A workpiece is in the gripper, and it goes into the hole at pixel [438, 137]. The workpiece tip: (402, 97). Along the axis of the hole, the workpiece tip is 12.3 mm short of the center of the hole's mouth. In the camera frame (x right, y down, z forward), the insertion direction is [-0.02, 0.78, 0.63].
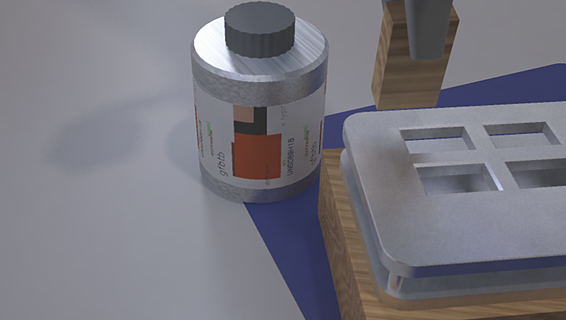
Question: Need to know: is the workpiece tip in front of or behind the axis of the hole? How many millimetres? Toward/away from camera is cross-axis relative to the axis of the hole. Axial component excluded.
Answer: Behind, 6.3 mm
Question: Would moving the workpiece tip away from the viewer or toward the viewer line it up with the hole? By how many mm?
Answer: Toward, 6.3 mm
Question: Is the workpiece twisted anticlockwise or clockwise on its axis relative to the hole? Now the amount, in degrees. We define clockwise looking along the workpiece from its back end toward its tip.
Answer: 0°
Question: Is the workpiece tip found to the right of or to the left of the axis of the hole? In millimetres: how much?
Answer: Left, 16.5 mm
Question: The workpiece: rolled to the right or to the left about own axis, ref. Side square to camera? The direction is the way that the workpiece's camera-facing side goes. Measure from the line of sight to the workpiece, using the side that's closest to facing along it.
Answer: Right
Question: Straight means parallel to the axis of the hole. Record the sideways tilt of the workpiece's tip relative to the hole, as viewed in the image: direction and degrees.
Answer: Left, 3°
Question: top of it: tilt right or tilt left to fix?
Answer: left
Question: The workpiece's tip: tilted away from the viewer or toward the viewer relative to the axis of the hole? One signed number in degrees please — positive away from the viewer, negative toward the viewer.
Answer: +9
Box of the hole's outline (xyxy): [400, 124, 477, 152]
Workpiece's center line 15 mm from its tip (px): (409, 69)
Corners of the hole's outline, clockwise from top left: (400, 127), (464, 124), (477, 148), (410, 152)
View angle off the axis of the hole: 54°
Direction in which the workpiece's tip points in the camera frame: [-0.03, 0.66, 0.75]
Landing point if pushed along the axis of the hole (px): (399, 122)
